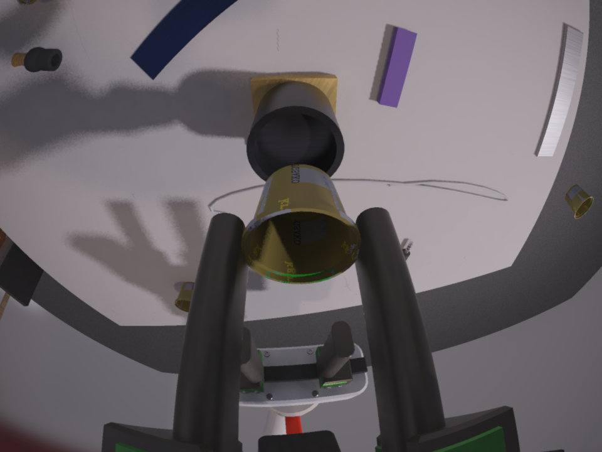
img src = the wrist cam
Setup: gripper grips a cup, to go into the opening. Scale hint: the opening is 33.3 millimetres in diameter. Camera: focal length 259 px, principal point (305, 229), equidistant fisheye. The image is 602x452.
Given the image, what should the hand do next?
It's lined up and straight, so slide it straight in.
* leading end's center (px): (299, 194)
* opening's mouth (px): (295, 151)
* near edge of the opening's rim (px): (294, 113)
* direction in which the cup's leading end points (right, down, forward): [-0.04, -0.73, 0.68]
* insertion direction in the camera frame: [-0.04, -0.73, 0.68]
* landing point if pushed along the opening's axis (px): (297, 156)
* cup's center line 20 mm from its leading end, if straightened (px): (300, 240)
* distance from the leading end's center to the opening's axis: 2.4 mm
